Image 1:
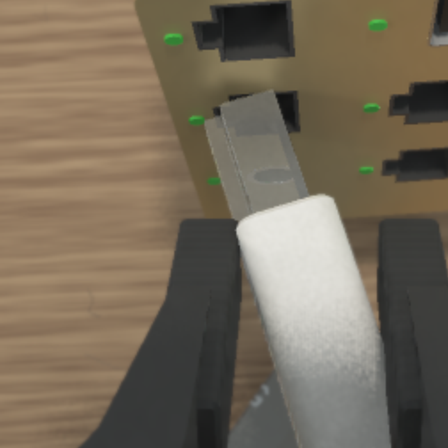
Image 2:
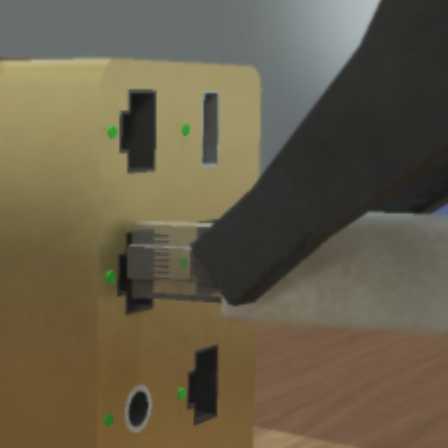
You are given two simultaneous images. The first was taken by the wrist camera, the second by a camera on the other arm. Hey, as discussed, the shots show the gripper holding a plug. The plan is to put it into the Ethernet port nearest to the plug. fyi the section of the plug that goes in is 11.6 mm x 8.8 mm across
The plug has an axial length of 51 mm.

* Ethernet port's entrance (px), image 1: (265, 114)
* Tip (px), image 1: (248, 115)
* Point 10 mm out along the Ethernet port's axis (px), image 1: (270, 190)
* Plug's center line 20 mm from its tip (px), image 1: (297, 265)
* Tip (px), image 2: (138, 258)
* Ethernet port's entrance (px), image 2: (140, 271)
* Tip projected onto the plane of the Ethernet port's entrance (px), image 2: (133, 257)
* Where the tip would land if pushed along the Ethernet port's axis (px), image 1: (248, 108)
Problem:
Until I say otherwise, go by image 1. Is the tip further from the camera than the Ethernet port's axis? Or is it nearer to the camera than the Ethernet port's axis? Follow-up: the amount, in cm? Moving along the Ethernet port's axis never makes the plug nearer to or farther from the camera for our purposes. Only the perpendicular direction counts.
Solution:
0.23 cm nearer
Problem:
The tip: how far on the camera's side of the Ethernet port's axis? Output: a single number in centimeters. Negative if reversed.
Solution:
+0.23
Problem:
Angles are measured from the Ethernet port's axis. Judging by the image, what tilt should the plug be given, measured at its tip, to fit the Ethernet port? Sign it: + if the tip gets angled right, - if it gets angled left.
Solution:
13.8°
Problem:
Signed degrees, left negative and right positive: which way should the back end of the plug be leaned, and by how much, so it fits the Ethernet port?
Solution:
-13.8°
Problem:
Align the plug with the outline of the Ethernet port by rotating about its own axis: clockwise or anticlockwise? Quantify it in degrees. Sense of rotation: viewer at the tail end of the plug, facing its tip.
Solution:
1.0° anticlockwise
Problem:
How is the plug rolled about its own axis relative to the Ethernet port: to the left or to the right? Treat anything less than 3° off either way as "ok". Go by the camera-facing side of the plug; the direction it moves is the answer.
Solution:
ok
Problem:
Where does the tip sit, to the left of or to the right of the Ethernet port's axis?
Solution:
Left
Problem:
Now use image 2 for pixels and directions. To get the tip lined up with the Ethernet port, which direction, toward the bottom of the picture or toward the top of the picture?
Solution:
Down
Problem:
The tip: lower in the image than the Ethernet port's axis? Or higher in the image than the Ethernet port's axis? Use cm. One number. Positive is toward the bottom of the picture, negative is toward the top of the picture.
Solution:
-0.20
